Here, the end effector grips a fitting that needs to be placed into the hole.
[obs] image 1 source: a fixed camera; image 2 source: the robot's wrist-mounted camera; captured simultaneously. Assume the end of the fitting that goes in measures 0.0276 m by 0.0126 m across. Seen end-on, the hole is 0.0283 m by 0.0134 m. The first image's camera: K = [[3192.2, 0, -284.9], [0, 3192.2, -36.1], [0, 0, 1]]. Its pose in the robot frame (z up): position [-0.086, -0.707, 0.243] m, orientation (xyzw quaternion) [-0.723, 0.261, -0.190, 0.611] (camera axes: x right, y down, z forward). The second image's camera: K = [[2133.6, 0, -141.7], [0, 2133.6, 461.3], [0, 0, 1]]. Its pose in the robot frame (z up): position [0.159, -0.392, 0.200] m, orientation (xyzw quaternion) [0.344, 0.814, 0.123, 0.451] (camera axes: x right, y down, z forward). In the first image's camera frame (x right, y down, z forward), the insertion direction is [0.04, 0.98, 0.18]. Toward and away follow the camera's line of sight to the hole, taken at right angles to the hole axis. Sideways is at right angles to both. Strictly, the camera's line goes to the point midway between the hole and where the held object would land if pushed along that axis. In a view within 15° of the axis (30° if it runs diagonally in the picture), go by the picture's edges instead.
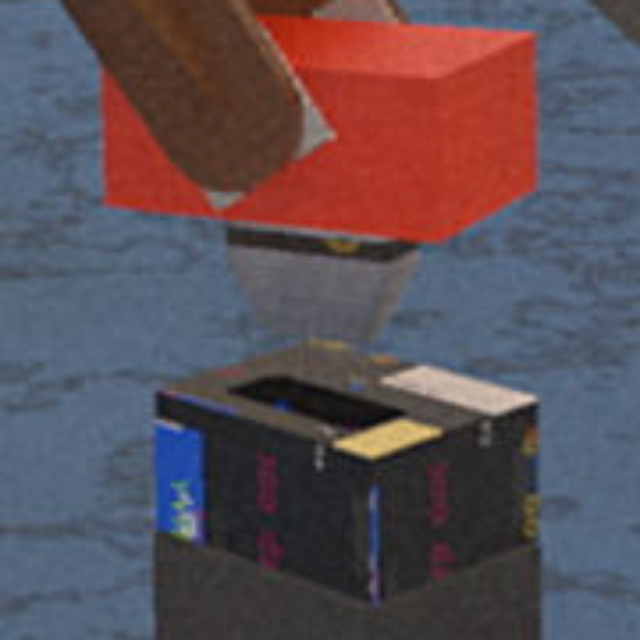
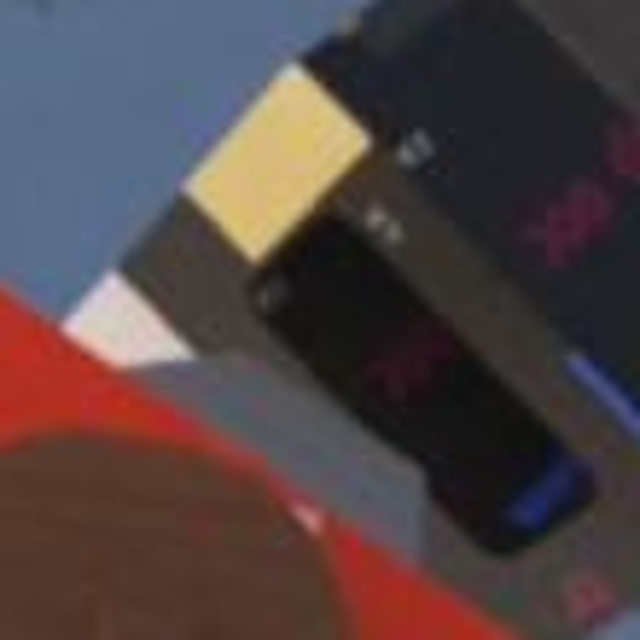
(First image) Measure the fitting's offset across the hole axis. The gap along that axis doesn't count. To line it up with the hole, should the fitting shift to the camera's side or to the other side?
the other side
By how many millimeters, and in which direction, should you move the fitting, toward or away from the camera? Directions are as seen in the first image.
2 mm away from the camera
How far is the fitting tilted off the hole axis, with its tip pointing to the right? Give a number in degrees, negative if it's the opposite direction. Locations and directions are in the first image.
0
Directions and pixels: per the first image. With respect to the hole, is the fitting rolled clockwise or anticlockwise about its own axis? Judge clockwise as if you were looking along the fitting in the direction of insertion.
Anticlockwise
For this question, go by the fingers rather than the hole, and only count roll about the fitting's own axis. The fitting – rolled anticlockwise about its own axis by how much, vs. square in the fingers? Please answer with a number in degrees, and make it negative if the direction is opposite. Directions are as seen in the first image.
-1
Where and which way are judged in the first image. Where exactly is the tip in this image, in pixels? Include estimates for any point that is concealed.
(323, 333)
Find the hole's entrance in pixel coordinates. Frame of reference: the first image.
(315, 401)
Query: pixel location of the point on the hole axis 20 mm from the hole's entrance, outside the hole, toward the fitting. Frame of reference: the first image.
(314, 276)
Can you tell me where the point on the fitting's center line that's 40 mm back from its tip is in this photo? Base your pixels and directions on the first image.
(318, 76)
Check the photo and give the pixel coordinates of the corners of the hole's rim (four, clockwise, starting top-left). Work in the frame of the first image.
(217, 391), (276, 372), (415, 412), (356, 433)
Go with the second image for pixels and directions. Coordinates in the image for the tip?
(313, 444)
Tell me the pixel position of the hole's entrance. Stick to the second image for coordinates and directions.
(415, 389)
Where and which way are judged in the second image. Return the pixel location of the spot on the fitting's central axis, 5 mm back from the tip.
(275, 482)
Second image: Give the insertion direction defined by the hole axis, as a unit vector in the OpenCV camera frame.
[0.65, -0.51, 0.56]
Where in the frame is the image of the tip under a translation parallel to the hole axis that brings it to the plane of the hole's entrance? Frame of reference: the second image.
(399, 362)
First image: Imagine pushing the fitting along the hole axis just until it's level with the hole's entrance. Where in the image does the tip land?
(323, 406)
